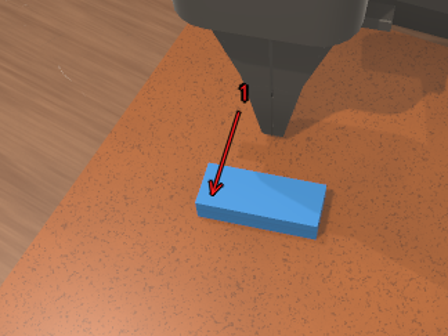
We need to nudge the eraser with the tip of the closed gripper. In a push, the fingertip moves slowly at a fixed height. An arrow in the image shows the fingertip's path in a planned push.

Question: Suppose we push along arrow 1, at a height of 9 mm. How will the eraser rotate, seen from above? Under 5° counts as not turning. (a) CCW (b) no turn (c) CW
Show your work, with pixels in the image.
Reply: The push goes from (238, 112) to (212, 193).
In the image, it goes mostly down.
The center of mass is at (261, 200).
The push's line passes left of the center of mass.
Pushing down, left of the center of mass, turns it counterclockwise.
Answer: a
